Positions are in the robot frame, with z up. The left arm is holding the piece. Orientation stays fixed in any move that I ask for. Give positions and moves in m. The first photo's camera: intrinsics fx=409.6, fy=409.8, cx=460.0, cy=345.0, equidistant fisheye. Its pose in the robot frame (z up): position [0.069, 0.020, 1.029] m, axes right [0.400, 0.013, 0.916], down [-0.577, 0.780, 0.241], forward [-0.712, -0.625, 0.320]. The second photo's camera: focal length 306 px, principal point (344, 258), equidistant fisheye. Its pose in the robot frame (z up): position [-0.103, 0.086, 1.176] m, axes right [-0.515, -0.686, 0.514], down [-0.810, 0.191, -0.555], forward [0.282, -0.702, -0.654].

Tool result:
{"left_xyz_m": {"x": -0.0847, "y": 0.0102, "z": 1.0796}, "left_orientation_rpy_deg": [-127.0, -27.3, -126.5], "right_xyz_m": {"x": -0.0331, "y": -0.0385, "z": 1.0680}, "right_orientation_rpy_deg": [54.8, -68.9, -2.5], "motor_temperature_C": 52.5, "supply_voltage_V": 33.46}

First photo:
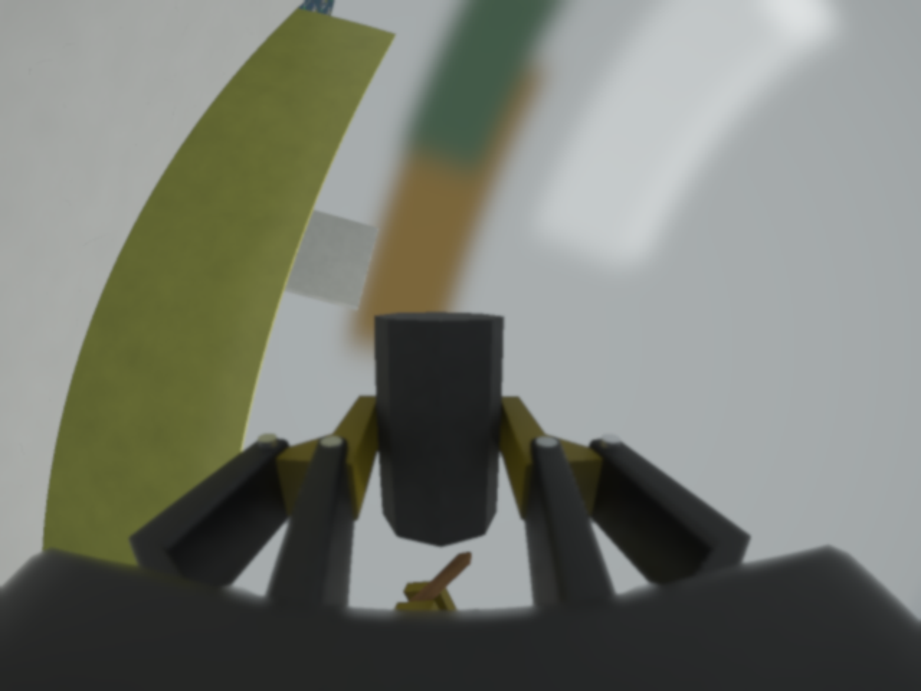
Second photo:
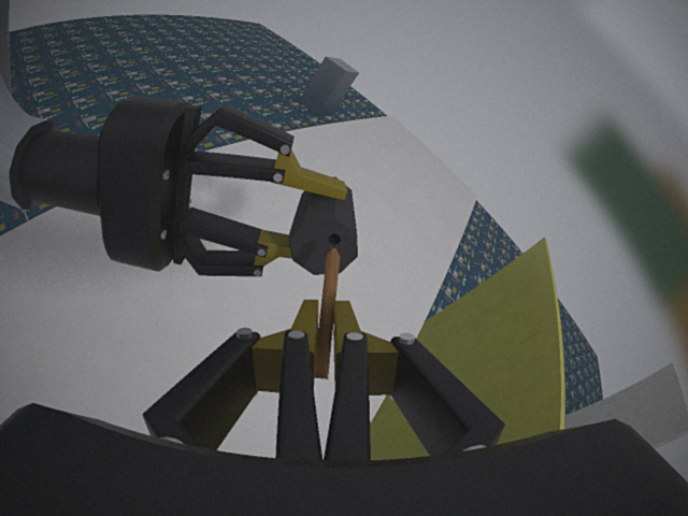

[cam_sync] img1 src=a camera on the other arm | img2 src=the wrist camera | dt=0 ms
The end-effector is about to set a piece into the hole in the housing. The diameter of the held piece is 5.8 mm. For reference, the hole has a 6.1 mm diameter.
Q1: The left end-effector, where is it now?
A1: {"x": -0.0847, "y": 0.0102, "z": 1.0796}
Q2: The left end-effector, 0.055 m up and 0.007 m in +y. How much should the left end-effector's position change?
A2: {"x": 0.0000, "y": 0.0070, "z": 0.0550}
